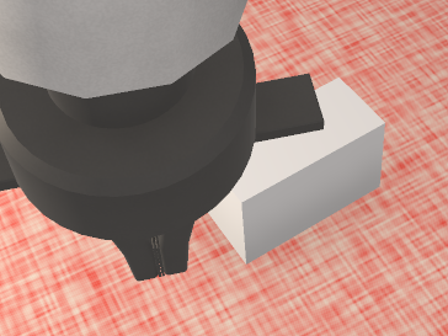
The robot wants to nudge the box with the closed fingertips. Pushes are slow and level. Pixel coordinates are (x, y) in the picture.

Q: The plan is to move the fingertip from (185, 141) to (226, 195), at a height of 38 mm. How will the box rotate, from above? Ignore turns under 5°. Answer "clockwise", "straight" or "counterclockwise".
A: counterclockwise
